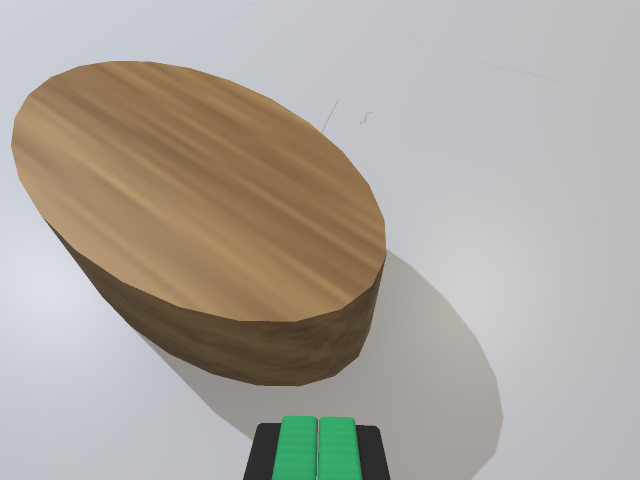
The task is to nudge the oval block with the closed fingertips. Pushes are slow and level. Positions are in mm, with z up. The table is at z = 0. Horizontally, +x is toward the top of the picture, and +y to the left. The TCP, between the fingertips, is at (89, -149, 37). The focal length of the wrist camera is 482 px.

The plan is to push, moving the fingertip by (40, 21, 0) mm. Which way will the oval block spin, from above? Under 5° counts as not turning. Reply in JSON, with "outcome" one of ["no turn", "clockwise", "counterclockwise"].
{"outcome": "no turn"}

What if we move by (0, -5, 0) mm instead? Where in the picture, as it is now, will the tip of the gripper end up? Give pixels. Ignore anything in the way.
(341, 459)
